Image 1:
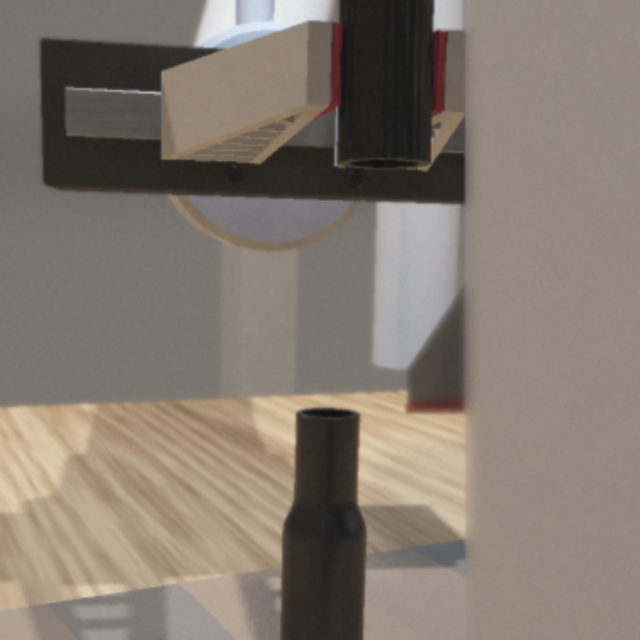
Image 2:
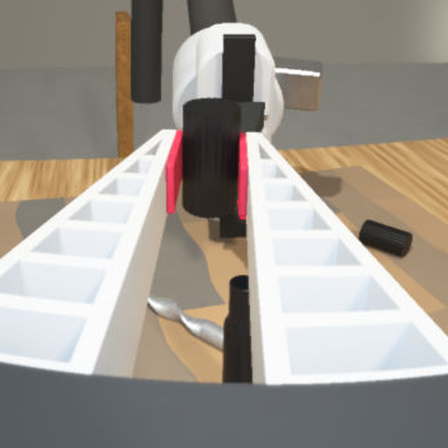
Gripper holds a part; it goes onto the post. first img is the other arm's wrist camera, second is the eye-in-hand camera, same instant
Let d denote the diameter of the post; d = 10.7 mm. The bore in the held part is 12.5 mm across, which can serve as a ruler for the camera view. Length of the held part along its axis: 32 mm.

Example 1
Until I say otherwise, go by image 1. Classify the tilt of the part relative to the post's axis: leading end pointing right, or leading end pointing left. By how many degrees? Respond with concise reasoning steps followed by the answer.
Leading end at (383, 163)
20 mm back along its center line: (385, 47)
If it were straight, that would be at (388, 45)
The difference has a component of 2.5 px left
At about 5.72 px/mm, that's 2.5 / 5.72 = 0.4 mm
Its top leans asin(0.4 / 20) = 1° that way, so its leading end points right
So: 1 deg right
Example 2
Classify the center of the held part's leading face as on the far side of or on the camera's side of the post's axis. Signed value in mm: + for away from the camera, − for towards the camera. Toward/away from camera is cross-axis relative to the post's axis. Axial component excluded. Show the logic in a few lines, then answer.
Image 1: leading end at (383, 163), post at (328, 412)
Image 2: leading end at (209, 204), post at (243, 282)
Let g be the gap along the axis, d the offset away from image 1's camera, and s the offset to the right in image 1
s ≈ 8.1 mm
In image 1 it looks 44.6 mm out along the axis: 0.98 g + 0.18 d = 44.6
In image 2 it looks 23.2 mm out along the axis: 0.83 g - 0.55 d + 0.09 s = 23.2
Solving: g = 41.5 mm, d = 21.8 mm
So: +21.8
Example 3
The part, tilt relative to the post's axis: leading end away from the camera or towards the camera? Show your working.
If it were straight, the part would be seen about 93° from end-on
It's seen about 97° from end-on
Its top leans 97 - 93 = 4° away from the camera, so its leading end points towards the camera
So: Towards
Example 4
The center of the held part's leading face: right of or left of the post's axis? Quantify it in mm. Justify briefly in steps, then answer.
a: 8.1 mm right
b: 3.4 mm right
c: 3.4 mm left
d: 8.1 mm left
Leading end at (383, 163), post at (328, 412)
Gap along the axis ≈ 41.5 mm
Pushed straight on, it lands at (375, 393)
Its miss has a component of 46.3 px right
Scale that way ≈ 5.7 px/mm
Offset = 46.3 / 5.7 = 8.1 mm
So: a
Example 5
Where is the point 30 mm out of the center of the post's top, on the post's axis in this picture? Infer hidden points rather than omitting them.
(333, 228)
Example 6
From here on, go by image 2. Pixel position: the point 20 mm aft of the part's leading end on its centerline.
(210, 144)
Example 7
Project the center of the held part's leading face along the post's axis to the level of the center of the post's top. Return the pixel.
(208, 312)
